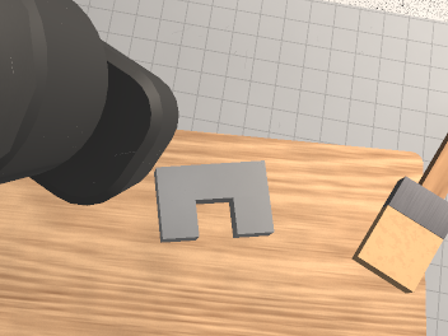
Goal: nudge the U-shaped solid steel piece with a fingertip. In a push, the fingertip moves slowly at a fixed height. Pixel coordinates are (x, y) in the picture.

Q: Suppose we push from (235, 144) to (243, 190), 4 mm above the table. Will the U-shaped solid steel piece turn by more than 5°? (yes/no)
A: yes
